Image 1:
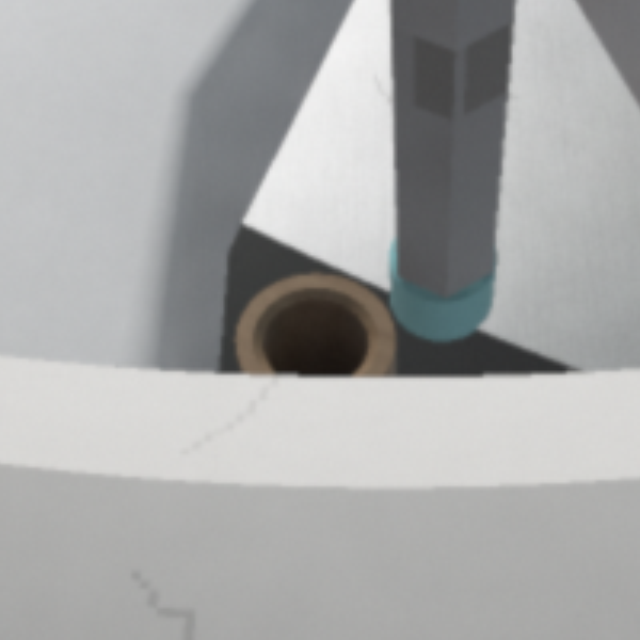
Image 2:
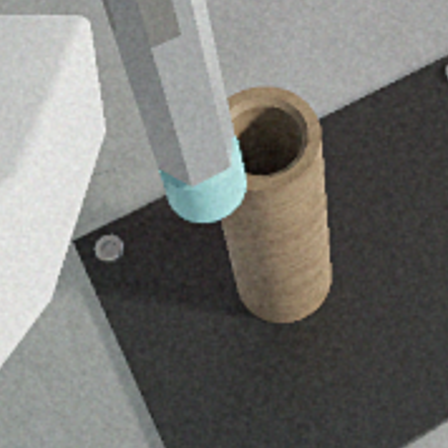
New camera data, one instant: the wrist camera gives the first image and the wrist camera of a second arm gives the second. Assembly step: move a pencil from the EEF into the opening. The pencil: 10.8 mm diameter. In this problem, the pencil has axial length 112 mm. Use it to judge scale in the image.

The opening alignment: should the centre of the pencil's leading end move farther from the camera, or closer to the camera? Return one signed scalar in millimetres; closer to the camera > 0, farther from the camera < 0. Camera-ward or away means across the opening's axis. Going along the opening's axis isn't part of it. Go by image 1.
1
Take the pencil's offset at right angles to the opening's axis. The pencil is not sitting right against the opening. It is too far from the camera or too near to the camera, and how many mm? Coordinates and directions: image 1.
Too far from the camera, by 1 mm.
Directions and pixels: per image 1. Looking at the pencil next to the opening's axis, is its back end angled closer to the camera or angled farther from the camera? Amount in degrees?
2° closer
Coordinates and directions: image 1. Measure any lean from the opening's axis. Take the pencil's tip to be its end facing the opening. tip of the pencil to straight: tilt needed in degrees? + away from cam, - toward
-2°
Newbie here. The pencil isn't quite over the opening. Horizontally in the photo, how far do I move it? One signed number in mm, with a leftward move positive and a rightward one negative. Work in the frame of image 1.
+14 mm
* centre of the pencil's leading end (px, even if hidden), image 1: (441, 300)
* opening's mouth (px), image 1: (315, 339)
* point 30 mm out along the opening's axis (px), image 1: (301, 194)
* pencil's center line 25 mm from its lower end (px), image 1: (445, 180)
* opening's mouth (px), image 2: (262, 136)
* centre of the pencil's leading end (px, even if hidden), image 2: (207, 189)
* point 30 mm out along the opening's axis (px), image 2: (245, 25)
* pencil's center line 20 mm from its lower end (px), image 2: (186, 114)
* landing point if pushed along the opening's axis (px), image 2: (213, 212)
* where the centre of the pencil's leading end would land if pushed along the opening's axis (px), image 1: (439, 331)
